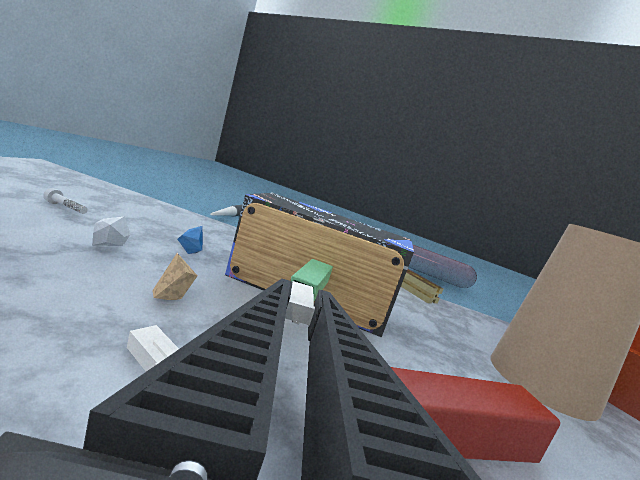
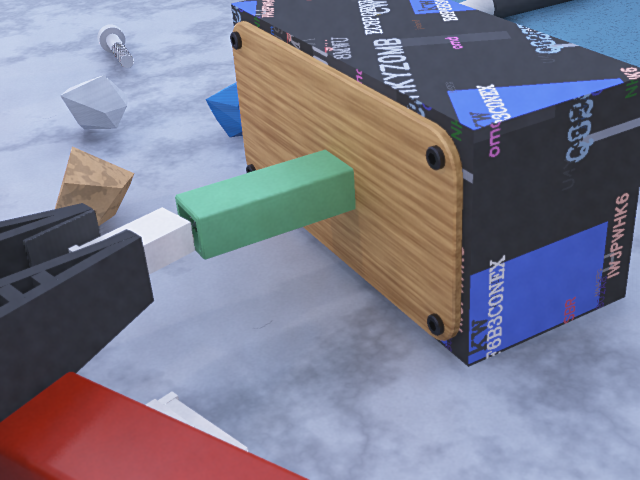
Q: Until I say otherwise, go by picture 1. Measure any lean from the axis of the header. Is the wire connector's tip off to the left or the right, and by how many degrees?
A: The left, 14°

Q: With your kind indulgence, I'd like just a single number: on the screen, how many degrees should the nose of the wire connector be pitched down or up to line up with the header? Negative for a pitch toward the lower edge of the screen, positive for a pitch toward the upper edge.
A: -5°

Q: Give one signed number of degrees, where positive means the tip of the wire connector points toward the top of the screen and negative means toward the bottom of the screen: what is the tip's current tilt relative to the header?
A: 5

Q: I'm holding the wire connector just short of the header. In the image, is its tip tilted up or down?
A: Up
